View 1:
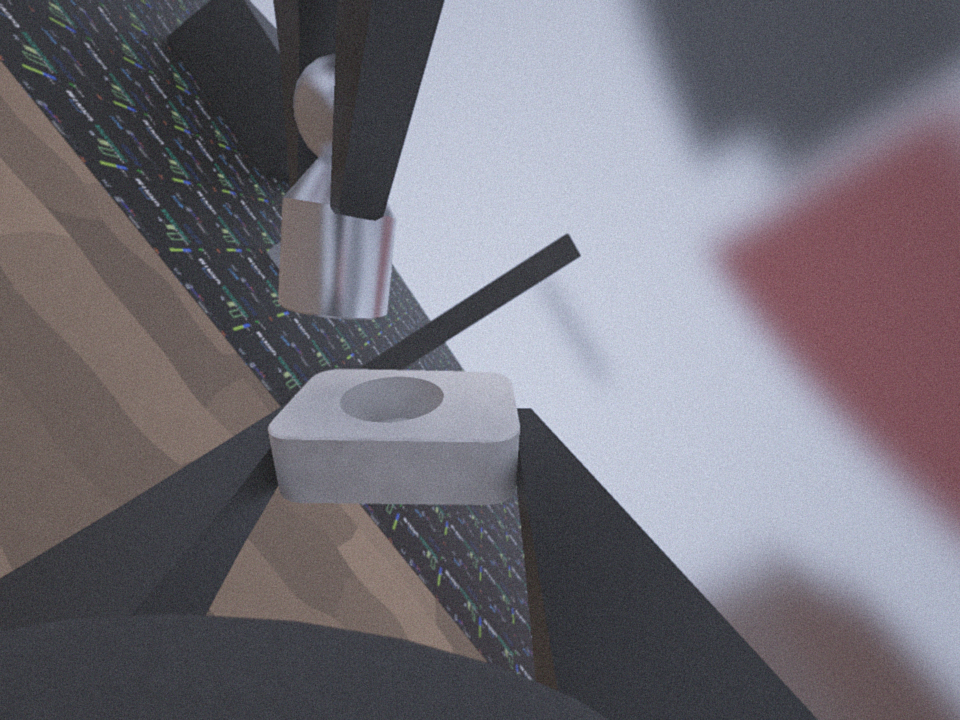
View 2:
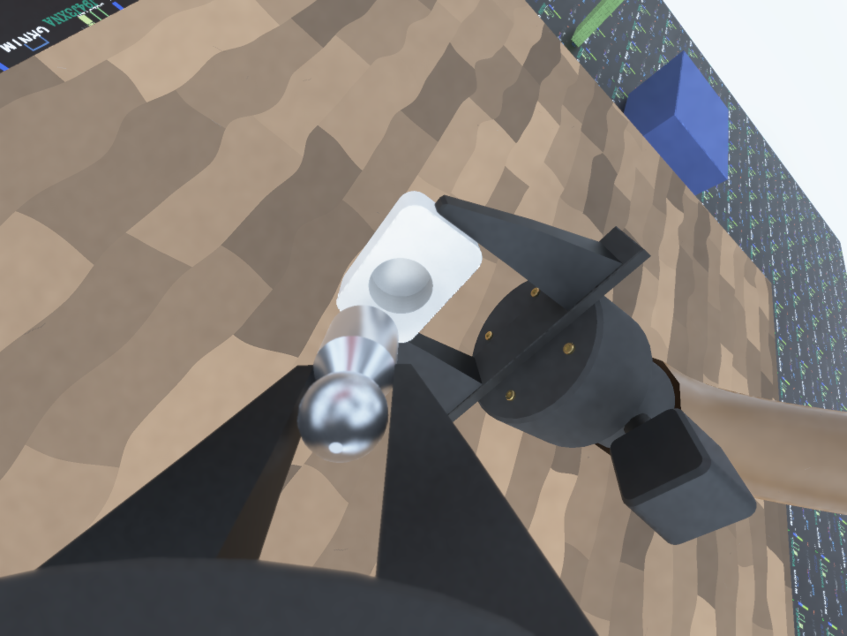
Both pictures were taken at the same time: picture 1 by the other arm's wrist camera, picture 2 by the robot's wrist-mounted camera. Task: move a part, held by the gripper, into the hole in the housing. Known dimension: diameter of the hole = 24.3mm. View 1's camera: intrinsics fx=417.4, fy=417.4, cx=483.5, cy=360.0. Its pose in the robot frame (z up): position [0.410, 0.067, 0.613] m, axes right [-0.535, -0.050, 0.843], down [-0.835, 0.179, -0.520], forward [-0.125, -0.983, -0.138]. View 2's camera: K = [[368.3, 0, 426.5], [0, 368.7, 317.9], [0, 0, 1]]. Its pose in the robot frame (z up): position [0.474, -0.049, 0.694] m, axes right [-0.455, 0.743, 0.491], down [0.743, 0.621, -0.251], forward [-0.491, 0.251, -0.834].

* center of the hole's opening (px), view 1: (393, 396)
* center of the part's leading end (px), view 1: (334, 308)
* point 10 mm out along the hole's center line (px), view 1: (390, 358)
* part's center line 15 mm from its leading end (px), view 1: (339, 243)
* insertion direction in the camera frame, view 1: [-0.02, 0.93, 0.37]
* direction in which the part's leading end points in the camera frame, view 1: [-0.16, 0.96, 0.25]
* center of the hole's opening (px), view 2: (400, 287)
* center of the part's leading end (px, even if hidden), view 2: (364, 336)
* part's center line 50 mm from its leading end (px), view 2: (337, 442)
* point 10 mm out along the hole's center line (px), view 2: (400, 301)
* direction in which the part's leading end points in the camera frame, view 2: [-0.04, -0.42, 0.91]
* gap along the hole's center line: 20 mm
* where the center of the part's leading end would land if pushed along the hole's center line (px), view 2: (368, 304)
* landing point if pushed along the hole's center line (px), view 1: (343, 386)

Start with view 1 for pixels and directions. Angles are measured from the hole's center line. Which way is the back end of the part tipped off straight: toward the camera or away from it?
The back end is tipped away from the camera.

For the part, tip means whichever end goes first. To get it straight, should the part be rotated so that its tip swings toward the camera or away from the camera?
Away from the camera

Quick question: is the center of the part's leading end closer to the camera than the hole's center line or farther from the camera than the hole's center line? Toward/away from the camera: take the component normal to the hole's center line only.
farther

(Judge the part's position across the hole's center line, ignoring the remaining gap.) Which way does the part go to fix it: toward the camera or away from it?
Toward the camera, 9 mm.
